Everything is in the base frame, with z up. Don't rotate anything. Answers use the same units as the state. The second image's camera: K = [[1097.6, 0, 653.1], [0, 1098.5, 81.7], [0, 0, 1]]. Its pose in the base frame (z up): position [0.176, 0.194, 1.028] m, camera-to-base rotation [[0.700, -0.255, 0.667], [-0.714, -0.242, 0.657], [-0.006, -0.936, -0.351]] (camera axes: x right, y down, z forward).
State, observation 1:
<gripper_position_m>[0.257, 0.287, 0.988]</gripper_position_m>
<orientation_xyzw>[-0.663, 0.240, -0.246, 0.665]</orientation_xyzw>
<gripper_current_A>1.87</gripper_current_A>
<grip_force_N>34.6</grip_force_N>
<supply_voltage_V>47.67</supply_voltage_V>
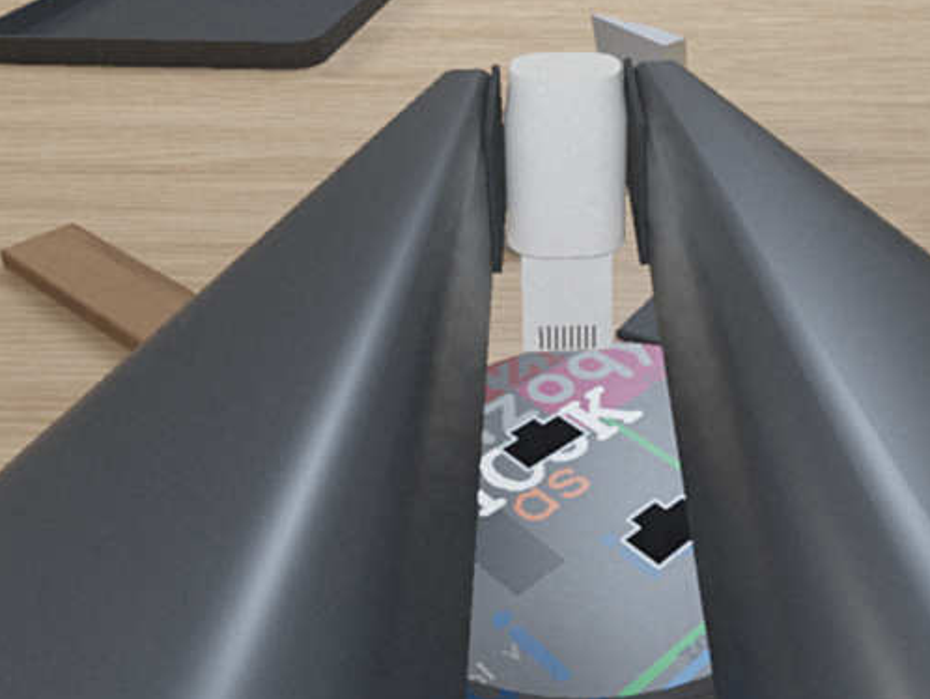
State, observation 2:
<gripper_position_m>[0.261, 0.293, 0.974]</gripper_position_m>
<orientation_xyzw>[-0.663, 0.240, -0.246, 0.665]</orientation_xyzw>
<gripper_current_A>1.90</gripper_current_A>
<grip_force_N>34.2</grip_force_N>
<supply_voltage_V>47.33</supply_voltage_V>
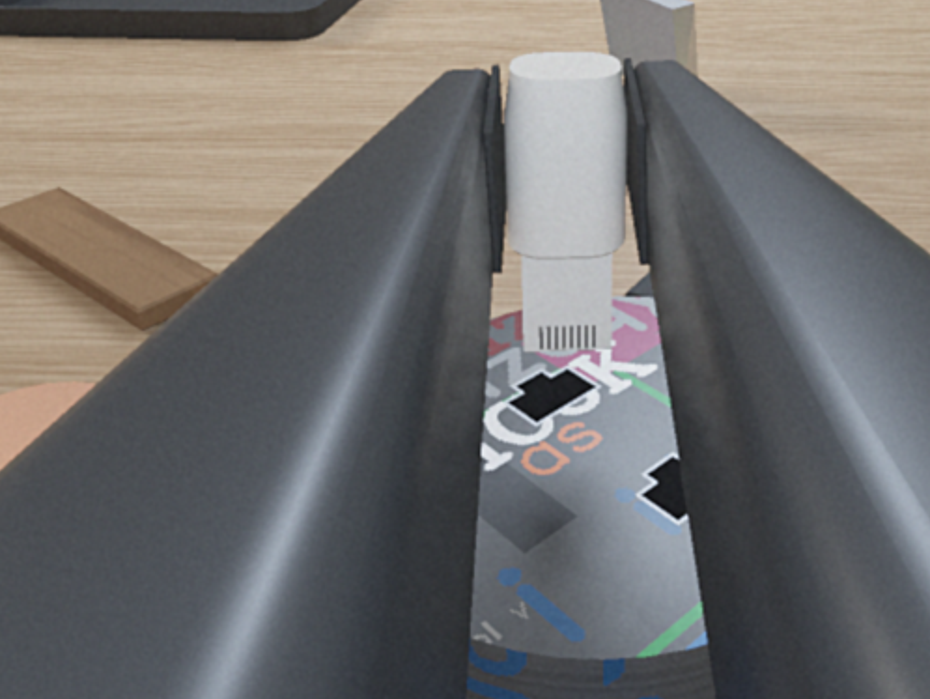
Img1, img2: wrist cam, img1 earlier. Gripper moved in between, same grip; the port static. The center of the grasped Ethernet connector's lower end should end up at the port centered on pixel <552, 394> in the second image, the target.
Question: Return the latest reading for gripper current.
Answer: 1.90 A
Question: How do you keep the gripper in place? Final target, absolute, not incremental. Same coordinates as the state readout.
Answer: [0.261, 0.293, 0.974]
